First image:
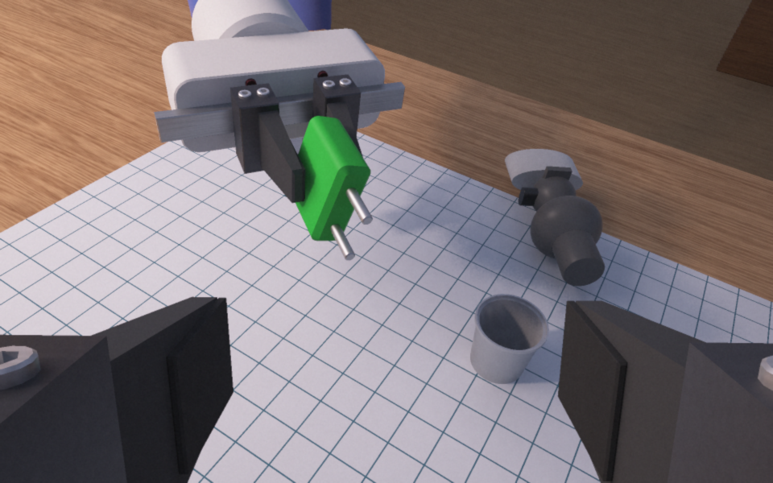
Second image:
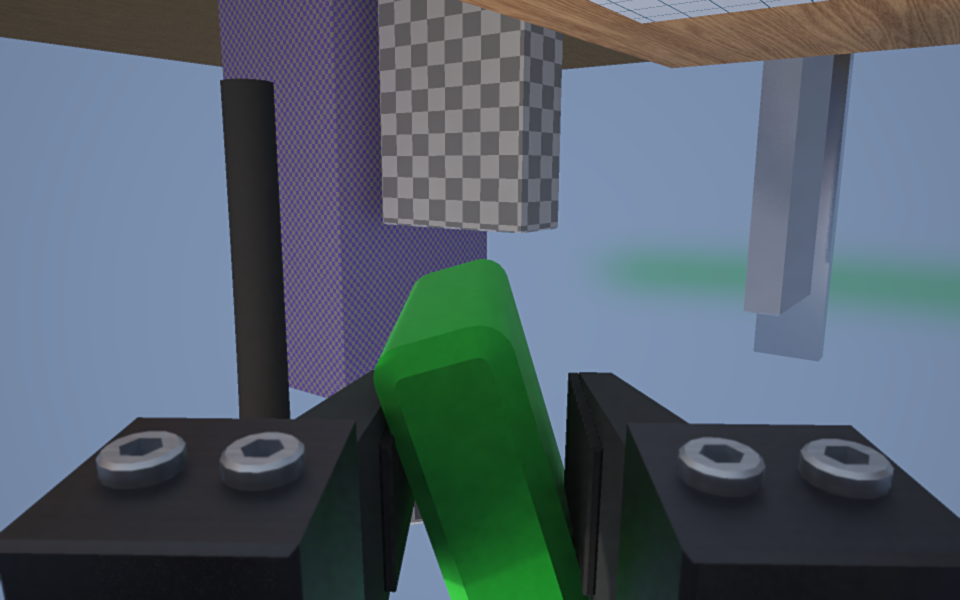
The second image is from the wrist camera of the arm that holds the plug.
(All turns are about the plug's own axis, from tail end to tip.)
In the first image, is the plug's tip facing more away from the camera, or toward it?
Toward

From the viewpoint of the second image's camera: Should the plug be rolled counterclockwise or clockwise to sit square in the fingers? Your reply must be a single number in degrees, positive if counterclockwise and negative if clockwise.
-17

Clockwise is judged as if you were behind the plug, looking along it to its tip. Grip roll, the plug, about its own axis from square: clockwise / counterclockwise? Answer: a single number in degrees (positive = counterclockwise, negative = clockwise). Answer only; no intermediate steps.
17

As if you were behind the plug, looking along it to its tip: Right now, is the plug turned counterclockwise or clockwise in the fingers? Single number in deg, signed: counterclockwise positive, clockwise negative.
17
